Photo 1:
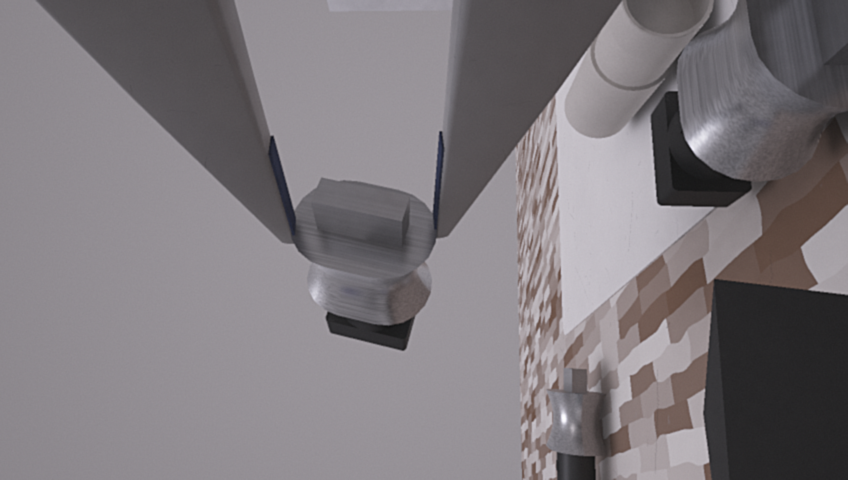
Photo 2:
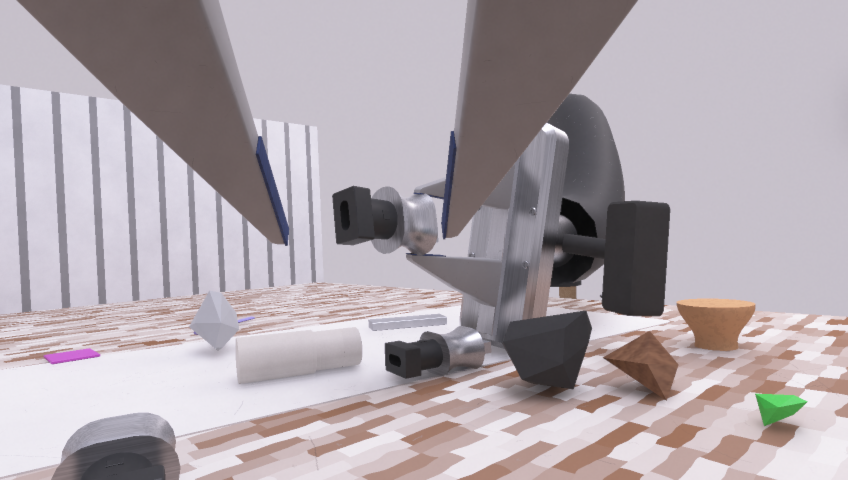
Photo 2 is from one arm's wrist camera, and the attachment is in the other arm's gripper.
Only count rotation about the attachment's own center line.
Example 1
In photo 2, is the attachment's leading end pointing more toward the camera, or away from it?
Toward
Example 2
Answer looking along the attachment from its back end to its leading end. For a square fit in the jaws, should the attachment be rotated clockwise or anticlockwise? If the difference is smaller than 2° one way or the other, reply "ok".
Anticlockwise
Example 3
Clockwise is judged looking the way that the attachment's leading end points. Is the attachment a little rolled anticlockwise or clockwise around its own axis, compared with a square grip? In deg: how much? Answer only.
Clockwise, 18°
